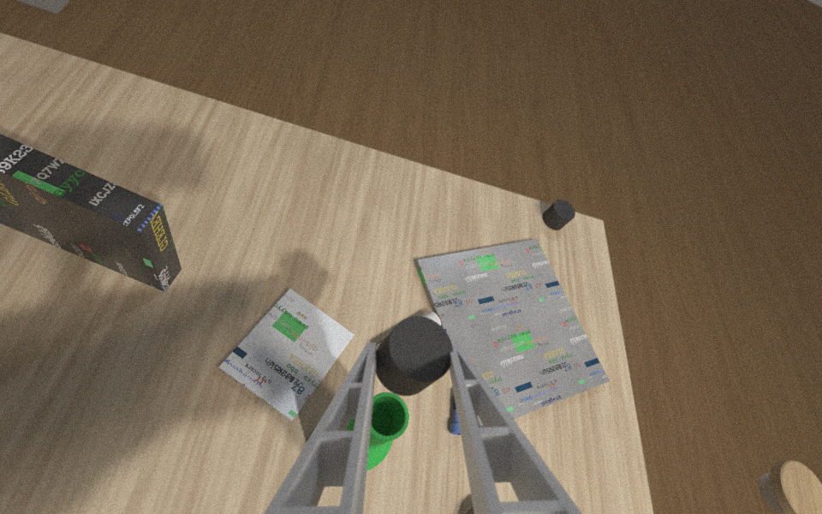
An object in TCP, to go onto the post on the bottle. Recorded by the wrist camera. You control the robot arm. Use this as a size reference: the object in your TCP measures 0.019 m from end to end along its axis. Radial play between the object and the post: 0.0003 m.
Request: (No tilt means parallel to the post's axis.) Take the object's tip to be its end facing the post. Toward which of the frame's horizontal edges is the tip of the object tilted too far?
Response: Toward the bottom edge
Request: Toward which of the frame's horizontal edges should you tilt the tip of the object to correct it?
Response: Toward the top edge
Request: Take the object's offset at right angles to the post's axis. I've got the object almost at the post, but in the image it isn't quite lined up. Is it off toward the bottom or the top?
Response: top
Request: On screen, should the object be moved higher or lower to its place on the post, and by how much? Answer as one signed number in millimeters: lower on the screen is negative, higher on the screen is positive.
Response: -15 mm
